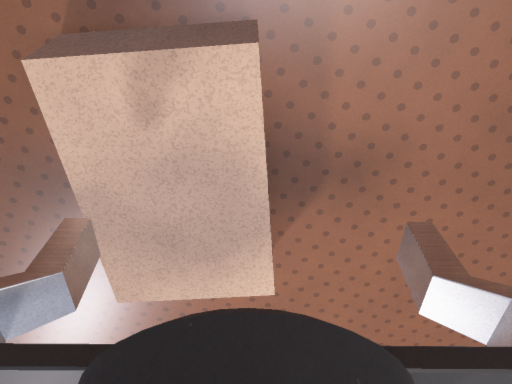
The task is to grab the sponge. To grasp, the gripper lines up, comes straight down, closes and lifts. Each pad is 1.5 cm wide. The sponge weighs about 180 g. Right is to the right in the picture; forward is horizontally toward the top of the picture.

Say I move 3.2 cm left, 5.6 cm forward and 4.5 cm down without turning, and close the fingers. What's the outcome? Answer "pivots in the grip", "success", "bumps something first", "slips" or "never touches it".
slips

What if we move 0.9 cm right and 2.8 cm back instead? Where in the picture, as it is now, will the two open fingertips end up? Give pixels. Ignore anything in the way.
(139, 298) and (410, 300)
